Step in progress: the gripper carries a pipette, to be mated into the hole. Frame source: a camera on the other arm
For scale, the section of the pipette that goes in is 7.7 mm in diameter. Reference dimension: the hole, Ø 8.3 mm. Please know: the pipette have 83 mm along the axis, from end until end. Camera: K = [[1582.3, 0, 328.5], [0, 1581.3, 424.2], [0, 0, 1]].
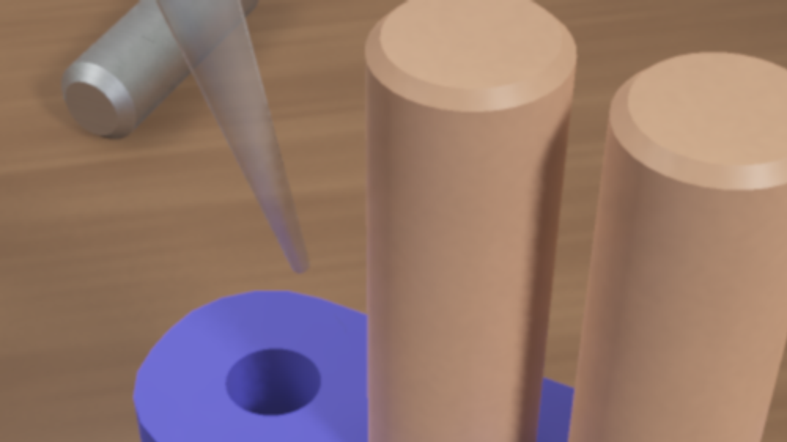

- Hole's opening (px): [273, 381]
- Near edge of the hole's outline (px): [275, 416]
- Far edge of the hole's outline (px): [271, 348]
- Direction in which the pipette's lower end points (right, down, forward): [0.24, 0.58, 0.77]
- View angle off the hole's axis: 45.2°
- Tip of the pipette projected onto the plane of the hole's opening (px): [306, 367]
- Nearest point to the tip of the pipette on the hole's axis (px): [266, 280]
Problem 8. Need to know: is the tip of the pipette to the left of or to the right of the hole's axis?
Right
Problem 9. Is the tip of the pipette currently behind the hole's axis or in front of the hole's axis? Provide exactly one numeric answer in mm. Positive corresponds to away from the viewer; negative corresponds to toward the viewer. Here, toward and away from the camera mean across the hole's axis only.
1.5
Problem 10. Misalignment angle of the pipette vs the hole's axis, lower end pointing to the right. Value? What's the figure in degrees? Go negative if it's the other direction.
12.9
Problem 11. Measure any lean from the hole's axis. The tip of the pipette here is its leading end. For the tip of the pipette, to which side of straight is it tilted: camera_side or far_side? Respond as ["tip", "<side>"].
["tip", "far_side"]
